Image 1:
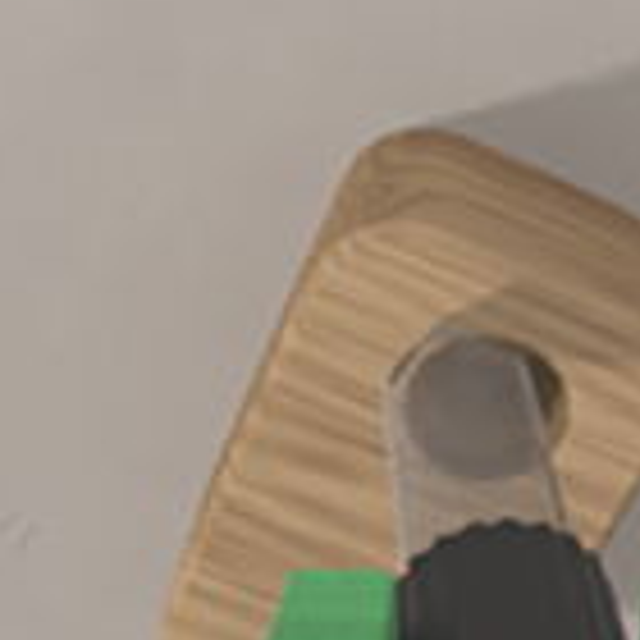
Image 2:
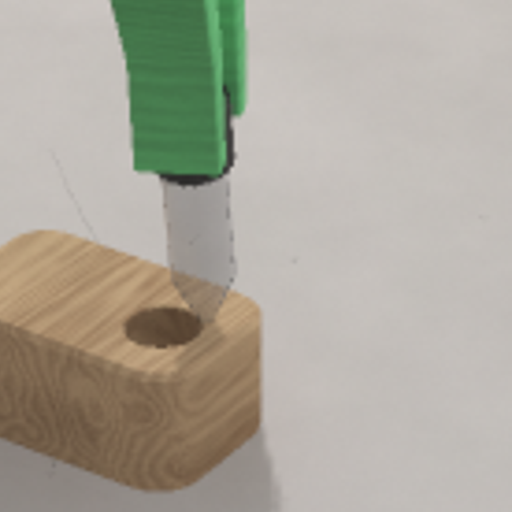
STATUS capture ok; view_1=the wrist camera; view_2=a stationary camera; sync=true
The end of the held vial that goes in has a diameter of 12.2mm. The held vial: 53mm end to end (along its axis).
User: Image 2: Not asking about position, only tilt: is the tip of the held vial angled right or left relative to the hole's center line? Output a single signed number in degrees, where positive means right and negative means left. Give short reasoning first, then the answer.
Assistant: Tip at (206, 318)
30 mm back along its center line: (196, 195)
If it were straight, that would be at (207, 181)
The difference has a component of 11.2 px left
At about 5.41 px/mm, that's 11.2 / 5.41 = 2.1 mm
Its tail end leans asin(2.1 / 30) = 4° that way, so its tip points right
So: 4

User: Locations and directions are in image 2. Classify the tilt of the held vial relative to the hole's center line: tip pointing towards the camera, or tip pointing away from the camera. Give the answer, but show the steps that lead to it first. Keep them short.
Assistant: Tip at (206, 318)
30 mm back along its center line: (196, 195)
If it were straight, that would be at (207, 181)
The difference has a component of 11.8 px towards the camera
At about 2.65 px/mm, that's 11.8 / 2.65 = 4.5 mm
Its tail end leans asin(4.5 / 30) = 9° that way, so its tip points away from the camera
So: away
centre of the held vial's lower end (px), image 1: (446, 335)
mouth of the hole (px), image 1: (487, 412)
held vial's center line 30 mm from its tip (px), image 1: (486, 539)
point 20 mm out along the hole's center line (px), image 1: (475, 538)
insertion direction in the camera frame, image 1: [0.04, -0.52, 0.86]
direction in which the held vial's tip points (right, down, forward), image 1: [-0.12, -0.55, 0.83]
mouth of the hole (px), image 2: (162, 326)
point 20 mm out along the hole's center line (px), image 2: (162, 235)
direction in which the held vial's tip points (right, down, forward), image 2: [-0.03, 0.83, 0.55]
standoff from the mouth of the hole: 0.4 mm
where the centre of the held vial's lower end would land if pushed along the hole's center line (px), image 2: (206, 319)
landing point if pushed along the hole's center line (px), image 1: (446, 332)
